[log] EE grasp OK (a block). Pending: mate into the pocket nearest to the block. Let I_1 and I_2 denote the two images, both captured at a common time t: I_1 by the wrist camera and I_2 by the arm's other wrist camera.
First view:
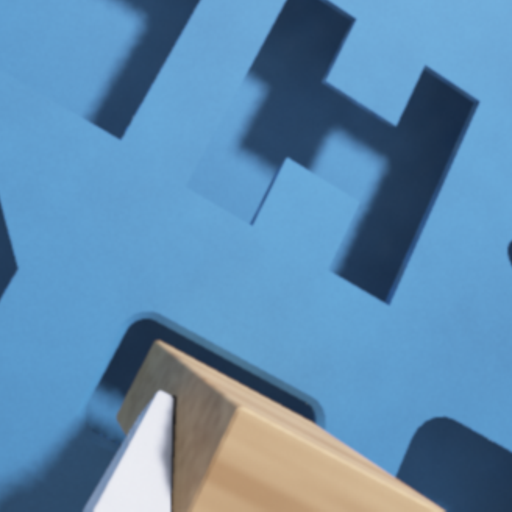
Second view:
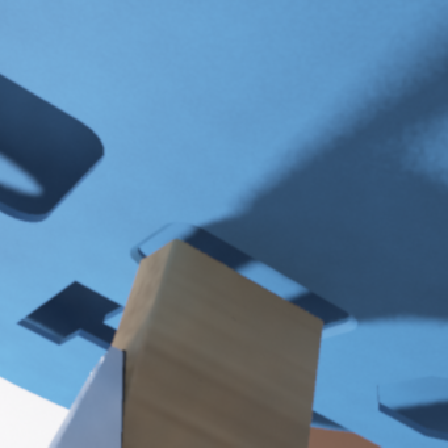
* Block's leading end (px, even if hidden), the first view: [218, 422]
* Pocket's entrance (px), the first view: [207, 418]
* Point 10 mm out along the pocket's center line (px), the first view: [222, 432]
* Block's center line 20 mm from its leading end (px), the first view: [251, 452]
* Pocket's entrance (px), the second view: [240, 288]
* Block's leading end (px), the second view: [230, 289]
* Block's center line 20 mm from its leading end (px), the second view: [211, 371]
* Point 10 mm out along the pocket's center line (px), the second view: [231, 327]
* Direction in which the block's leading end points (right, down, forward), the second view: [0.30, -0.72, 0.62]
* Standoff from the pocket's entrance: 1.2 mm
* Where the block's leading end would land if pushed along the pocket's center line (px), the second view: [231, 285]
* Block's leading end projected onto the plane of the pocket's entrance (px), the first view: [216, 420]
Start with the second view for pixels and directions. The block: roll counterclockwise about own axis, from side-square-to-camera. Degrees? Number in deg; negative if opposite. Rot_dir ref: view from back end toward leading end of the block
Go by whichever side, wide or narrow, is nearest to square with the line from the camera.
-29
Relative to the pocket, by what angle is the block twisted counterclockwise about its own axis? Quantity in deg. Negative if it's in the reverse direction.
0
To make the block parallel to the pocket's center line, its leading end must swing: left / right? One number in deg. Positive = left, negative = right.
0
